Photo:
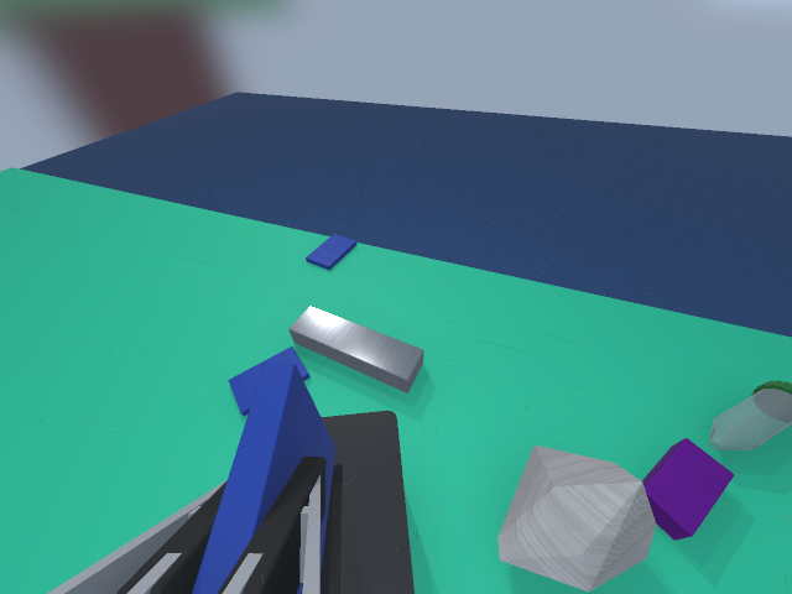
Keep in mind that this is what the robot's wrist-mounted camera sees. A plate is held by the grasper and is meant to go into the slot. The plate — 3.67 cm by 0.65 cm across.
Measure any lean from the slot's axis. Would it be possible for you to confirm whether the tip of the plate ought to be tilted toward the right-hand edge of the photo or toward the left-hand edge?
It ought to be tilted toward the right-hand edge.

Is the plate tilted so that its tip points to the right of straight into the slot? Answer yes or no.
no

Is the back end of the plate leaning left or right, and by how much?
Right, 2°

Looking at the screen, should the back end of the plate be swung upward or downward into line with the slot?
upward

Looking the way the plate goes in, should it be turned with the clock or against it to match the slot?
Against it
